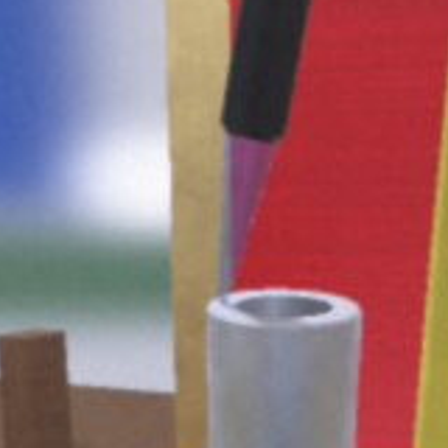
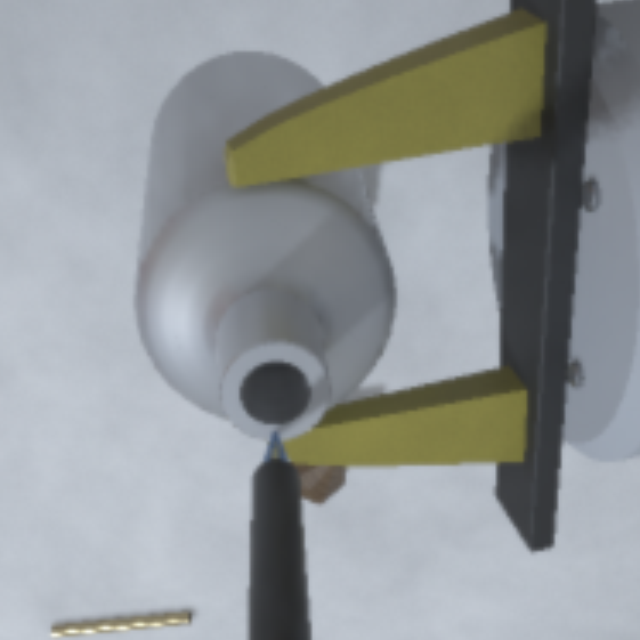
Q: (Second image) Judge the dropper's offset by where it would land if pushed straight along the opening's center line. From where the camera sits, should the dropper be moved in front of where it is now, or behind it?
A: in front

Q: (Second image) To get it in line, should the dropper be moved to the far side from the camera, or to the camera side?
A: To the camera side, 7.6 mm.

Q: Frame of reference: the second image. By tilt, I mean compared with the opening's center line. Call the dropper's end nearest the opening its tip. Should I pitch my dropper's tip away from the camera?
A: No.

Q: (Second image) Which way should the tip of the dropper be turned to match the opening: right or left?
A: Left

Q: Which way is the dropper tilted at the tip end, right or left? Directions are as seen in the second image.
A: Right
